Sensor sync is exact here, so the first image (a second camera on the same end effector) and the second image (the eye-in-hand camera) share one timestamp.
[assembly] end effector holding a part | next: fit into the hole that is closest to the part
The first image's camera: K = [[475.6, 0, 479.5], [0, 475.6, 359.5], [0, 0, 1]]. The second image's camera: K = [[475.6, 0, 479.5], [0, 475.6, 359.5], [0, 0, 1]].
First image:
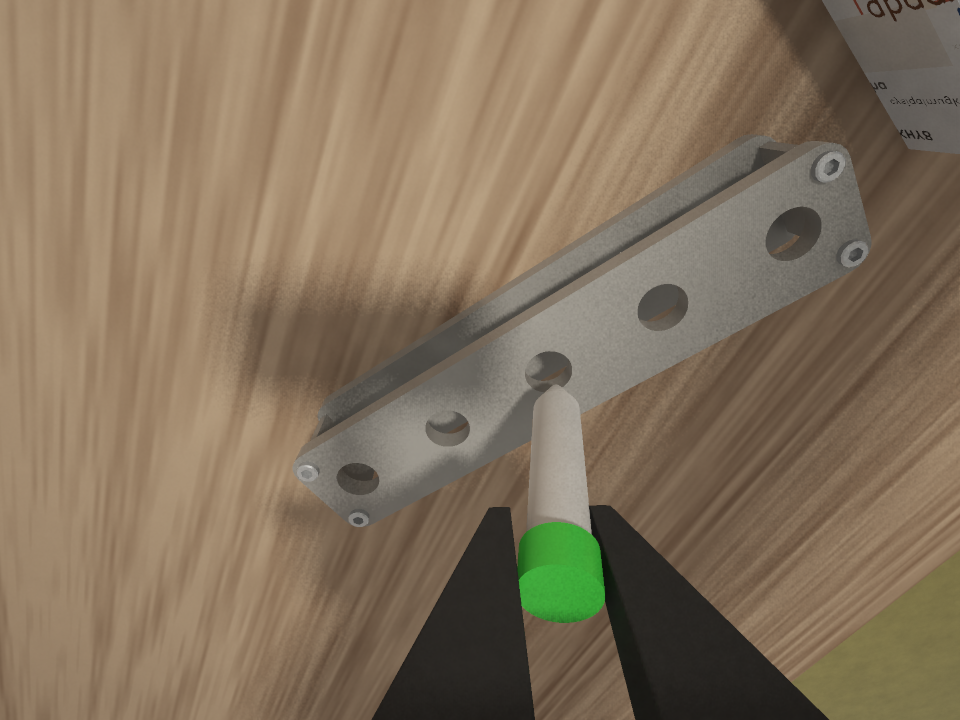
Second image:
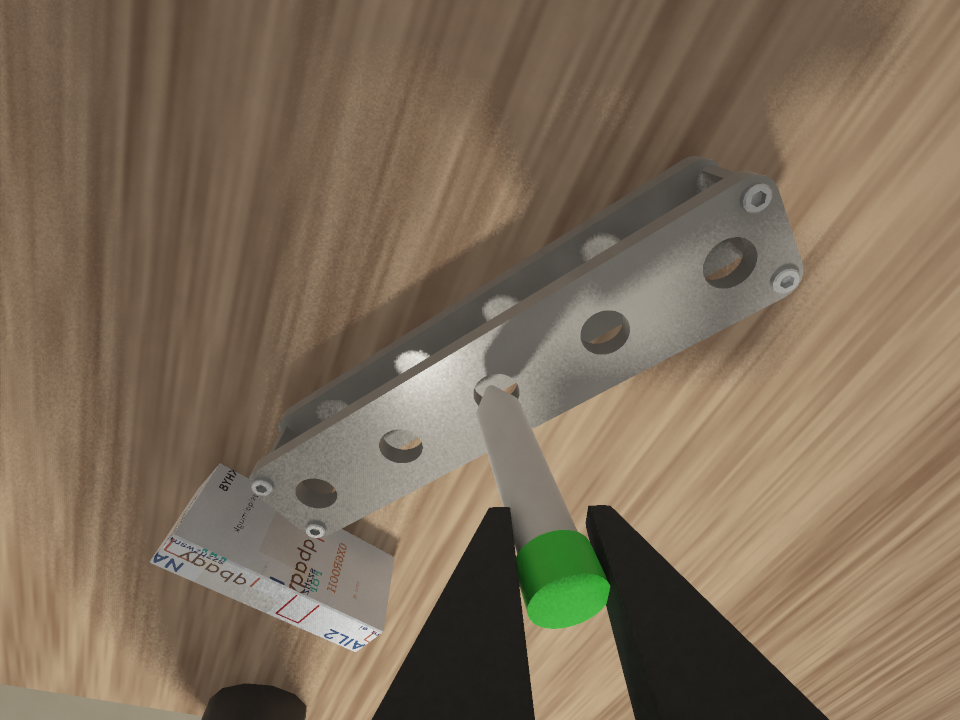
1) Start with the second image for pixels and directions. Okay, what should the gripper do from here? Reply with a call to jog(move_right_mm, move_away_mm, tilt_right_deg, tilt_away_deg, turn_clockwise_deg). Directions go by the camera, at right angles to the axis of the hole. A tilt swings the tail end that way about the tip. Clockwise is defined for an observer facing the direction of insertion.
jog(1.5, 3.8, -9, -1, 0)
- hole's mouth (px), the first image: x=548, y=372
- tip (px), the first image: x=556, y=389
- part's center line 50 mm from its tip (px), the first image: x=558, y=523
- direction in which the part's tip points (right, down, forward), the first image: [0.13, -0.47, 0.87]
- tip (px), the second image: x=490, y=389
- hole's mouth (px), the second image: x=496, y=393
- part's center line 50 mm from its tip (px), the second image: x=542, y=529
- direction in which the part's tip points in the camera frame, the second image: [-0.18, -0.49, 0.85]
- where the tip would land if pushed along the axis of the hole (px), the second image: x=490, y=383
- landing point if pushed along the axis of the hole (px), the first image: x=554, y=383
